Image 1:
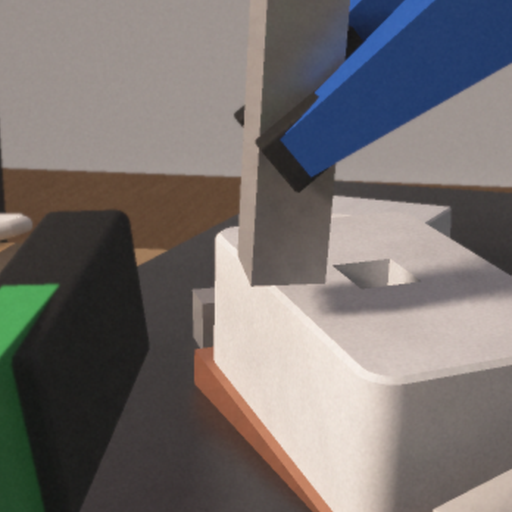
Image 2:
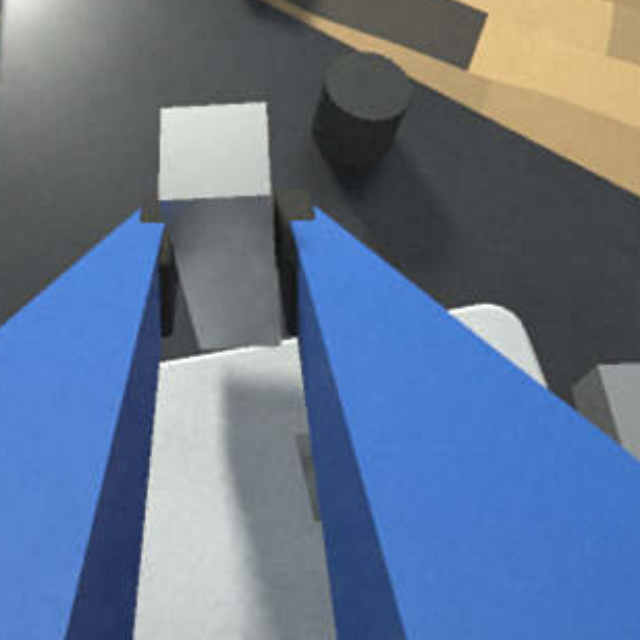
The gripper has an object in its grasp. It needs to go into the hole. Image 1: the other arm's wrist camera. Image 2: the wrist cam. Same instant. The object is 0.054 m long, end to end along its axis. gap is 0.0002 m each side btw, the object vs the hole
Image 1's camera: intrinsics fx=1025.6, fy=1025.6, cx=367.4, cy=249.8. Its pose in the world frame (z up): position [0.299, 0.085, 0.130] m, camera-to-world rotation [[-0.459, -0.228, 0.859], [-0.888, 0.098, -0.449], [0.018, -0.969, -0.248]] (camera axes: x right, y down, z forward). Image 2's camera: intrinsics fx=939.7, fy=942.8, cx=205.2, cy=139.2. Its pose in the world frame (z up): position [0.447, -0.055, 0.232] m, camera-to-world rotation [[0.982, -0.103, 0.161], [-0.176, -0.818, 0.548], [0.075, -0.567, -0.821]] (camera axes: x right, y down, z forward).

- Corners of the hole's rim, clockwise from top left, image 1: (331, 265), (389, 258), (421, 281), (361, 289)
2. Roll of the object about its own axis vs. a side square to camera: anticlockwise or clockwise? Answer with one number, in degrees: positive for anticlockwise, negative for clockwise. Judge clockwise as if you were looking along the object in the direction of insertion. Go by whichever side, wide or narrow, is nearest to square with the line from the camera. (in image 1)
14
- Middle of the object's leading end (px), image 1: (280, 269)
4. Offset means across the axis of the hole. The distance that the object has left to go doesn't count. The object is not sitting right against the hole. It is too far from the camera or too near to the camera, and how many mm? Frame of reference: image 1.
Too near to the camera, by 24.2 mm.
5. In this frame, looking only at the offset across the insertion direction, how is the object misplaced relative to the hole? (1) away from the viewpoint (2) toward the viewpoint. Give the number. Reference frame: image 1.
2
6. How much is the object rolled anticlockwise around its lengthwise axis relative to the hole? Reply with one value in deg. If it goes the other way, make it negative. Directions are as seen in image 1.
-10
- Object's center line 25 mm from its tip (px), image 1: (288, 145)
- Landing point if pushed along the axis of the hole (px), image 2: (239, 328)
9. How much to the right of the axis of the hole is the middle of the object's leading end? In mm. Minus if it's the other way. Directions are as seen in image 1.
-19.7
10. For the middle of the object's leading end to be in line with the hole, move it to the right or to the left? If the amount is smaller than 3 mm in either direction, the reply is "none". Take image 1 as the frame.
Right
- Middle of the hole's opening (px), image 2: (346, 469)
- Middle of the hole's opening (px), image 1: (376, 273)
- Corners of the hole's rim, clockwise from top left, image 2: (294, 434), (375, 419), (399, 505), (314, 522)
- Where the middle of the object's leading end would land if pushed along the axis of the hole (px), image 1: (278, 311)
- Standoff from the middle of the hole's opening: 9.0 mm
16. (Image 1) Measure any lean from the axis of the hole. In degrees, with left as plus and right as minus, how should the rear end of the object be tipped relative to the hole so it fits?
+2°
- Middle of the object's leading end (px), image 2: (239, 309)
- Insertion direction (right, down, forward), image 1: [-0.07, 0.94, 0.34]
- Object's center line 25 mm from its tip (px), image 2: (229, 247)
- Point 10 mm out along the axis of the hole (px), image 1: (379, 230)
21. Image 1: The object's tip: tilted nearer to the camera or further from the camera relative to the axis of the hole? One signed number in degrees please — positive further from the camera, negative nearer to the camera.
3
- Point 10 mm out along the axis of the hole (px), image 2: (351, 453)
